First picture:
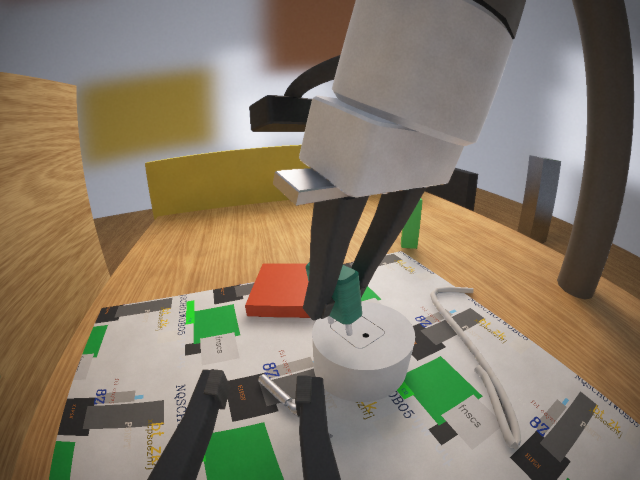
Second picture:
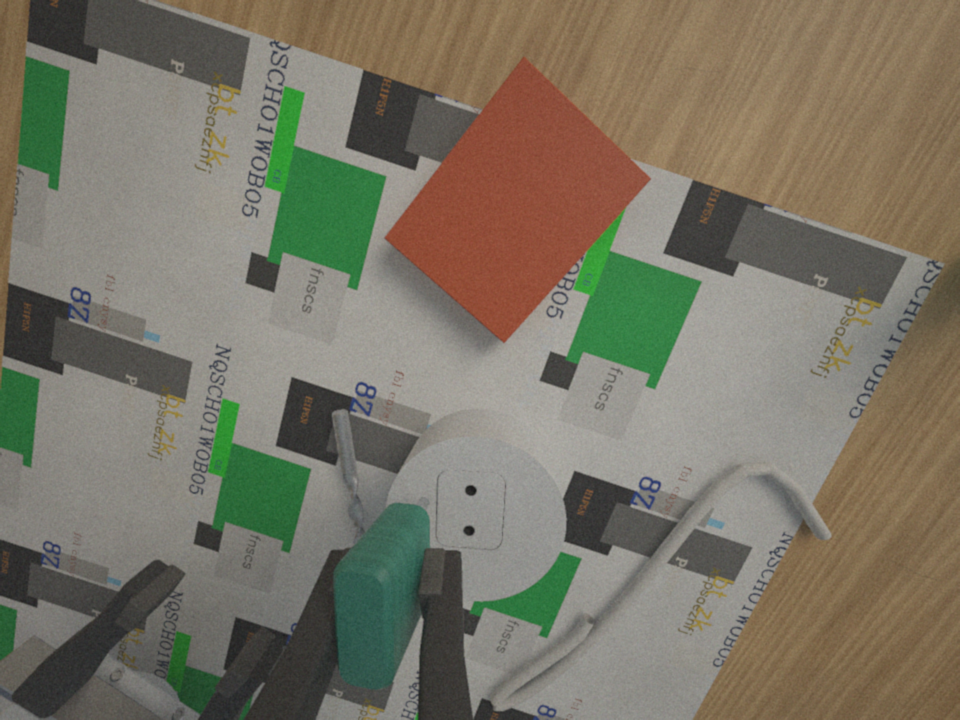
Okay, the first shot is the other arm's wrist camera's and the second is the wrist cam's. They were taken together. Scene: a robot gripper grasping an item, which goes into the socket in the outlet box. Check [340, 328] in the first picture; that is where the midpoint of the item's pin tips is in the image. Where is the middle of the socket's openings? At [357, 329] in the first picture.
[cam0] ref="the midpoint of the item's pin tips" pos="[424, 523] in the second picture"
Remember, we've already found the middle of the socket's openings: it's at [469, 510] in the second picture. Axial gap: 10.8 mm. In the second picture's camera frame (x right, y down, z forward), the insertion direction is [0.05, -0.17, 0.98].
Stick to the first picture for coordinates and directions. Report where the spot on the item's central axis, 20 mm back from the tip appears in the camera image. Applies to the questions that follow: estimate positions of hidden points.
[336, 306]

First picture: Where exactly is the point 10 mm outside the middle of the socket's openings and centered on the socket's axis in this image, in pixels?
[357, 319]

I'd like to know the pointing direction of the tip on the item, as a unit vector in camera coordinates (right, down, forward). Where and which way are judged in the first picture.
[0.16, 0.89, 0.42]

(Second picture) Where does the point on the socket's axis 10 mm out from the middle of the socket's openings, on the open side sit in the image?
[467, 525]

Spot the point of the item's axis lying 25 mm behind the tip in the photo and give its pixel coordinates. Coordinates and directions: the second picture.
[399, 565]

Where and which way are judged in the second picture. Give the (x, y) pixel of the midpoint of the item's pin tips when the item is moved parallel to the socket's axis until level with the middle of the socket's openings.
[430, 508]

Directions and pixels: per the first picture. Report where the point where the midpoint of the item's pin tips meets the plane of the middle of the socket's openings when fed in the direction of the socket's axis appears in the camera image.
[339, 339]

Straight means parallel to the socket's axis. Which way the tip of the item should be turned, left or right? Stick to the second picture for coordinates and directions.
It should be turned to the left.

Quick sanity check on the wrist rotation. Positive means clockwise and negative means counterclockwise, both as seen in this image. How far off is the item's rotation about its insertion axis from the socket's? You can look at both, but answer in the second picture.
-3°

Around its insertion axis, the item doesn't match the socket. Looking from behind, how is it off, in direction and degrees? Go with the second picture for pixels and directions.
Counter-clockwise by 3°
